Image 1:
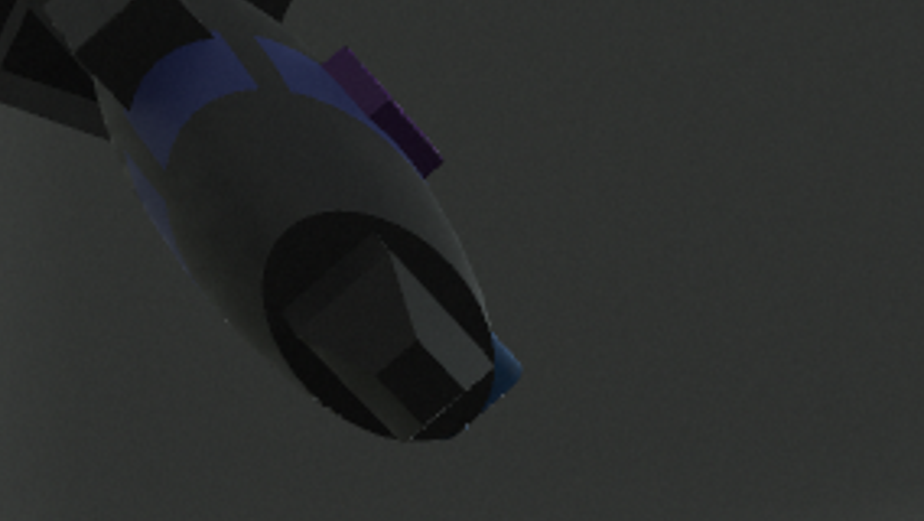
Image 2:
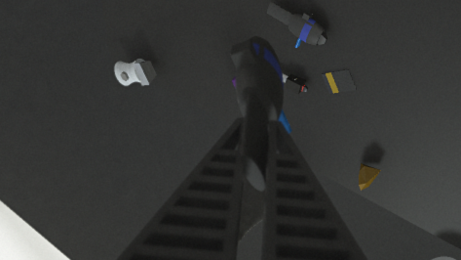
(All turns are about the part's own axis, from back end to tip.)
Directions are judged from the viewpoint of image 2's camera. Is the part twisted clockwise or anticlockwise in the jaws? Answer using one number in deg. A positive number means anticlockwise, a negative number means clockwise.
25

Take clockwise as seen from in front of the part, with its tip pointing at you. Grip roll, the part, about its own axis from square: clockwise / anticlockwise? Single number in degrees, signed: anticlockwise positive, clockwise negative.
-25

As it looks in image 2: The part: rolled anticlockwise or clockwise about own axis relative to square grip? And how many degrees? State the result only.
Anticlockwise, 25°

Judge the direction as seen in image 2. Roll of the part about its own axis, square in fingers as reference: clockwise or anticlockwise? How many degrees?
Anticlockwise, 25°
